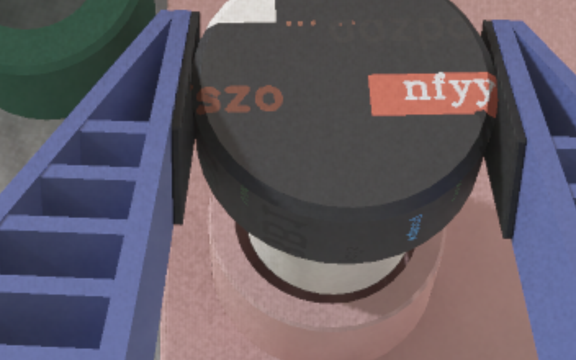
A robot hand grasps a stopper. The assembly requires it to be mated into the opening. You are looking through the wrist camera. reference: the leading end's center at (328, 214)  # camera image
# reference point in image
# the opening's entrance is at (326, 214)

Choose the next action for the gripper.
It's lined up and straight, so guide it straight in.
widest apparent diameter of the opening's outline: 186 px
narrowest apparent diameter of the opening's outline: 168 px
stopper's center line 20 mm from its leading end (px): (337, 131)
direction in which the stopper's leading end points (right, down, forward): [0.03, 0.59, 0.81]

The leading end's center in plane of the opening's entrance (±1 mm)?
yes
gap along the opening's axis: 0.2 mm
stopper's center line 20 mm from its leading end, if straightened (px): (337, 130)
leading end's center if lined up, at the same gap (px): (326, 213)
